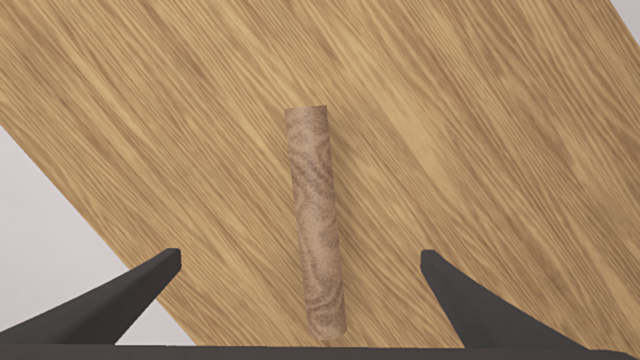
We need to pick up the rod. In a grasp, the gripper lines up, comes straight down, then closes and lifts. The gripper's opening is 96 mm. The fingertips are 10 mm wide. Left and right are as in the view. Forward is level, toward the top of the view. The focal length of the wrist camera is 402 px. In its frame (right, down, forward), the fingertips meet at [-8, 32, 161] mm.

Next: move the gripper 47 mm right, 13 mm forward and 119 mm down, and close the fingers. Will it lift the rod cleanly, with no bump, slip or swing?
No

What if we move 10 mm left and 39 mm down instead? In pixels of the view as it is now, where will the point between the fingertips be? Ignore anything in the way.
[285, 231]

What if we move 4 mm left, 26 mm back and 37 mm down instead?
[297, 282]
